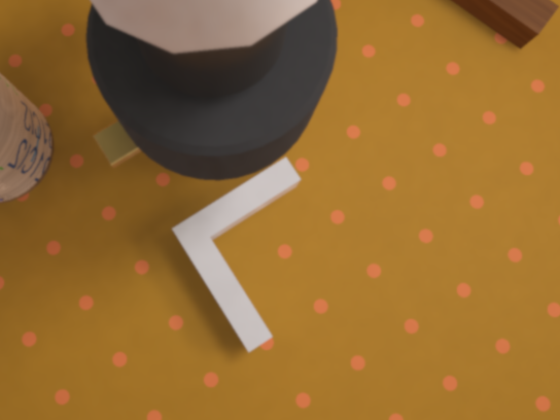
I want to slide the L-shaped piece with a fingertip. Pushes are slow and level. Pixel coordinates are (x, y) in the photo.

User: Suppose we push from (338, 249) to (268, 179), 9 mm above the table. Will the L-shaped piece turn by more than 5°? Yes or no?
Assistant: Yes
